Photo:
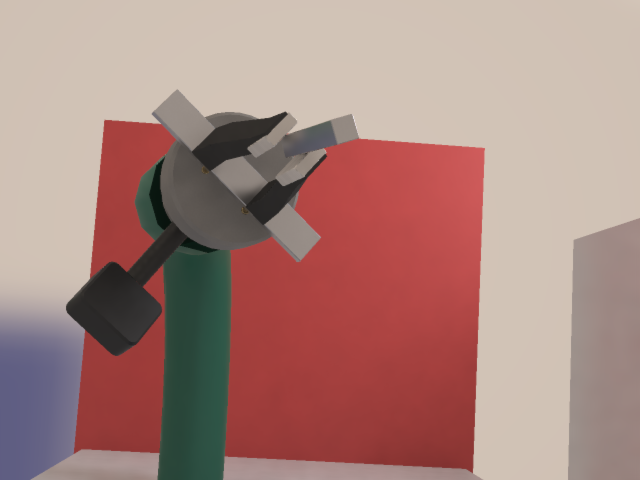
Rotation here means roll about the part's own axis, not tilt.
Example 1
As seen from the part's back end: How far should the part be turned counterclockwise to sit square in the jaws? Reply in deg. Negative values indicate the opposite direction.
-28

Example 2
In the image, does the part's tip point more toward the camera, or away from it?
Toward

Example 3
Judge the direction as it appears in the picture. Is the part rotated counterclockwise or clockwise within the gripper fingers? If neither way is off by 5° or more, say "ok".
Clockwise

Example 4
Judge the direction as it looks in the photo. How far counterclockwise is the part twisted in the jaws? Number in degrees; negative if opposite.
-28

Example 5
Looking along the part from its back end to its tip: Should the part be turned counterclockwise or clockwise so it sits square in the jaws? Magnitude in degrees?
Clockwise, 28°
